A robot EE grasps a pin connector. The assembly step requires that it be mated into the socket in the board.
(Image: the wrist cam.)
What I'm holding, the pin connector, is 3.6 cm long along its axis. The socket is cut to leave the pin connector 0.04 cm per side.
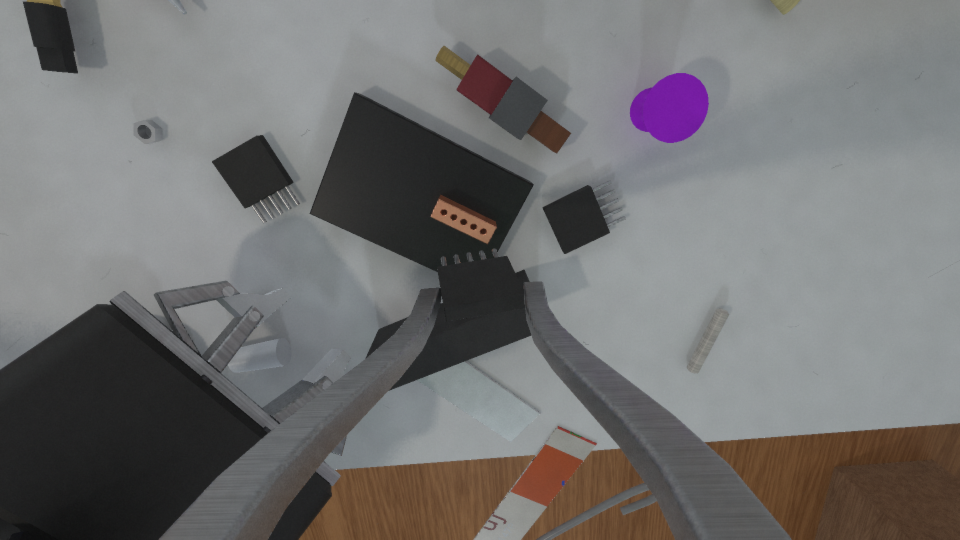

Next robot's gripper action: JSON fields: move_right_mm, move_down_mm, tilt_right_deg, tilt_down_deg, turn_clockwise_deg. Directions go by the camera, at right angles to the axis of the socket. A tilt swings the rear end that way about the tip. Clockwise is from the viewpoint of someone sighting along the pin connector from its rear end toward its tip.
{"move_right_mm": -2.6, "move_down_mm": -5.3, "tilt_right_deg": -9, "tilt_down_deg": -11, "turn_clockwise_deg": 32}
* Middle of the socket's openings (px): (463, 222)
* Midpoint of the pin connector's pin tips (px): (468, 254)
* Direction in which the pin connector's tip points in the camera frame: [-0.17, -0.51, 0.84]
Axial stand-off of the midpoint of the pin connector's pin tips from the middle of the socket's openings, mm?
Can't tell exactly from nearly end-on: roughly 29 to 50 mm. A look from the side would help.
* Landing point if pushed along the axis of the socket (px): (469, 233)
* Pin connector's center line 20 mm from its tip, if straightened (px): (468, 272)
